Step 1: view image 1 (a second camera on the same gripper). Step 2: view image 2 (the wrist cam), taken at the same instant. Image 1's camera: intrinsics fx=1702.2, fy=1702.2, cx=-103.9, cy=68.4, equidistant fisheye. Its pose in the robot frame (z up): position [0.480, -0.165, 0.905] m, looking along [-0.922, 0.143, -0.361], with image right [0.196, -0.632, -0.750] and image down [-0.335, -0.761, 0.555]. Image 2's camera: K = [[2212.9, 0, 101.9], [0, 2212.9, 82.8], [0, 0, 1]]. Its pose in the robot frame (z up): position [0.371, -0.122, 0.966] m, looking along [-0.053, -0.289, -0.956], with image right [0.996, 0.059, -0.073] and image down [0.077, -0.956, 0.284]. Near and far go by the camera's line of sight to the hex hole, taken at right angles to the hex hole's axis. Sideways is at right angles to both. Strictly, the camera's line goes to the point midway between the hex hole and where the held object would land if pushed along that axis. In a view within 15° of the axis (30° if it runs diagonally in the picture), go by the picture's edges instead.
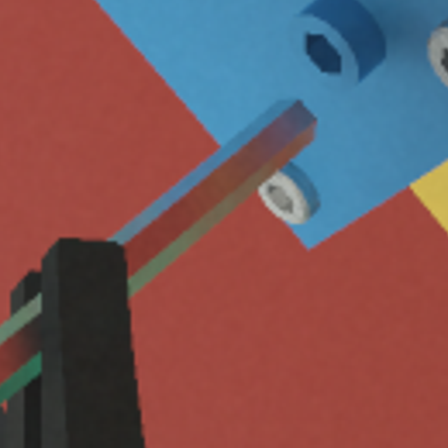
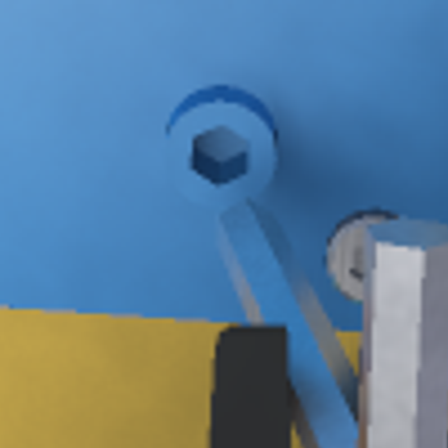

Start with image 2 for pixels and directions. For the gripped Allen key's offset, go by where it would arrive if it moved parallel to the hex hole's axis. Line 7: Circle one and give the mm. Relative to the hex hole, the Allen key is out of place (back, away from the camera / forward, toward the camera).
Back, away from the camera, 2.4 mm
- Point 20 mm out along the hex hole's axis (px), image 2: (212, 273)
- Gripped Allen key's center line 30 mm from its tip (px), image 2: (344, 442)
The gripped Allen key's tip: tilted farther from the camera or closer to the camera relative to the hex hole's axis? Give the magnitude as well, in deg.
Farther, 1 deg
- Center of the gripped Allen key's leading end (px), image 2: (244, 228)
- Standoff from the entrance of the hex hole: 6.3 mm
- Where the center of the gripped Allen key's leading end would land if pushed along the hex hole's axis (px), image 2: (246, 193)
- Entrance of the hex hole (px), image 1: (322, 53)
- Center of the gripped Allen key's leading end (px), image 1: (298, 117)
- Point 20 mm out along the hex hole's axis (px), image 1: (139, 211)
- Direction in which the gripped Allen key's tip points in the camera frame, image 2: [-0.09, -0.27, 0.96]
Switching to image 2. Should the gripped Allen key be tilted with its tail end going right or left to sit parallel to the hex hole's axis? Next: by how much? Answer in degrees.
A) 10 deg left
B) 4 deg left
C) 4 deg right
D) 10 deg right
A
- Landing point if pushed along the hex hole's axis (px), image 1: (352, 69)
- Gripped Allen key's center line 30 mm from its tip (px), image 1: (16, 352)
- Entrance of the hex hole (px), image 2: (220, 155)
